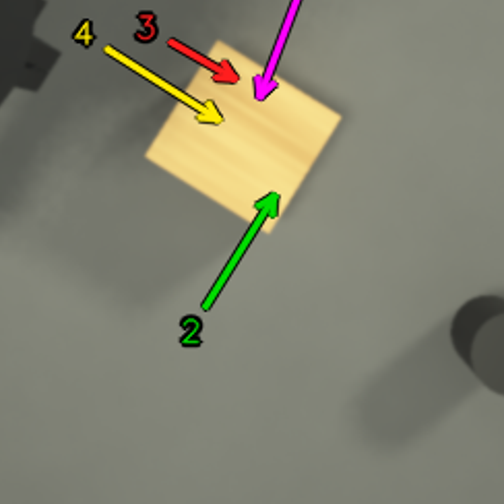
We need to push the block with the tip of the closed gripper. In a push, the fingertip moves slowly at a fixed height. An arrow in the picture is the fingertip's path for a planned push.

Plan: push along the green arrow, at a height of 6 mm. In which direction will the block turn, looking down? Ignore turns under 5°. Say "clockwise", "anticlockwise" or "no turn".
anticlockwise
